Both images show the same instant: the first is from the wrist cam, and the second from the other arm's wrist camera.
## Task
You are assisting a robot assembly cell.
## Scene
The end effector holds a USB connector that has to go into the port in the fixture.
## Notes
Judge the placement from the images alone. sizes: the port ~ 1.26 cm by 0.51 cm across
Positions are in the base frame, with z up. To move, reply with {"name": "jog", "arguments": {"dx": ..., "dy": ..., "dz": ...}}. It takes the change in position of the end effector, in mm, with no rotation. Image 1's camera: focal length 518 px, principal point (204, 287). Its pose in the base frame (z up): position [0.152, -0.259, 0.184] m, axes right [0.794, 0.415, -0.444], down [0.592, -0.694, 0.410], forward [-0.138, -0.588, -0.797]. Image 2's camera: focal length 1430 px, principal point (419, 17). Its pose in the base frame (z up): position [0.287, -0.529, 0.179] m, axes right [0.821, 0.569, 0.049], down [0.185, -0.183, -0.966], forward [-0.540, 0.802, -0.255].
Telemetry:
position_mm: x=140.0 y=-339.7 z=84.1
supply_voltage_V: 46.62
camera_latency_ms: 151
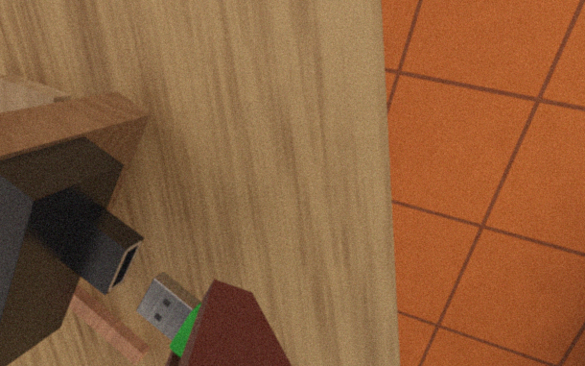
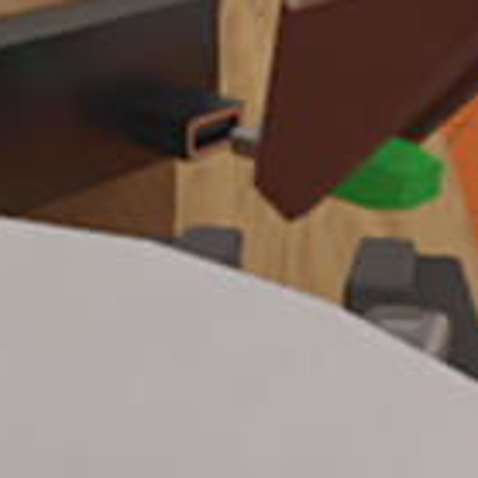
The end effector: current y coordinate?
-339.7 mm

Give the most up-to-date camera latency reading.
151 ms

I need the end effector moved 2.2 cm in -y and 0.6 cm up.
{"name": "jog", "arguments": {"dx": 0.0, "dy": -22.0, "dz": 6.0}}
